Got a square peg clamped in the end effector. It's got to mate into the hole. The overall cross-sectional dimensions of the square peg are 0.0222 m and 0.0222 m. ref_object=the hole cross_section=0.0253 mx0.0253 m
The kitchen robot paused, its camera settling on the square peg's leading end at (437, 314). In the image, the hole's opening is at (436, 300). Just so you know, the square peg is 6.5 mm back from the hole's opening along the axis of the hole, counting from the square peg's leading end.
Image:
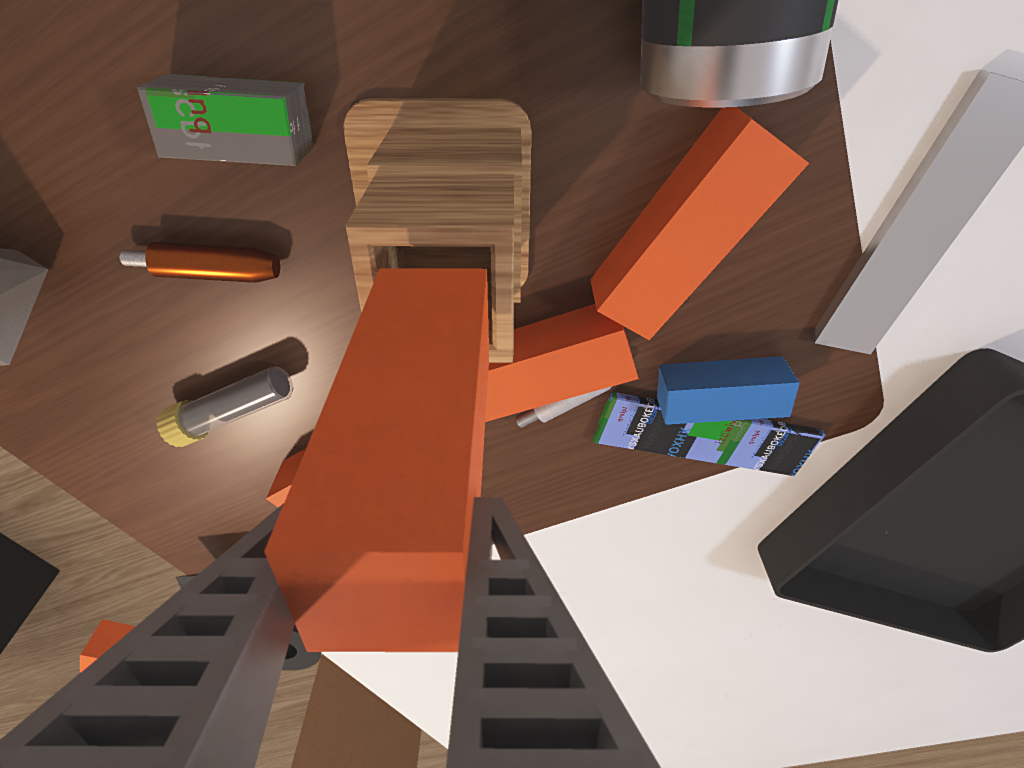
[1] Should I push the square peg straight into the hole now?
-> Yes. It's lined up and straight, so guide it straight in.
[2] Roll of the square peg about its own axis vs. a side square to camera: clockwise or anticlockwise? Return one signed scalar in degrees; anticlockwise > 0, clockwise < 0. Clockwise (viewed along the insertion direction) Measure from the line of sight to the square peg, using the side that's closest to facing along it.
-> 14
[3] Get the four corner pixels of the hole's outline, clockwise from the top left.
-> (372, 248), (490, 248), (492, 346), (387, 346)
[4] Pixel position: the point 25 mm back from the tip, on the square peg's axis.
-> (422, 385)
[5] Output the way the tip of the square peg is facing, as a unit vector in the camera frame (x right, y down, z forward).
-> [0.00, -0.61, 0.79]
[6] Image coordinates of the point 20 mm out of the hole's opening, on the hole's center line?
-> (425, 350)
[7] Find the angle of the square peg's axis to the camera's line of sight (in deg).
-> 32
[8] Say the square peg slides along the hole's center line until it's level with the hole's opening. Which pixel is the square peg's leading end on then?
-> (440, 300)
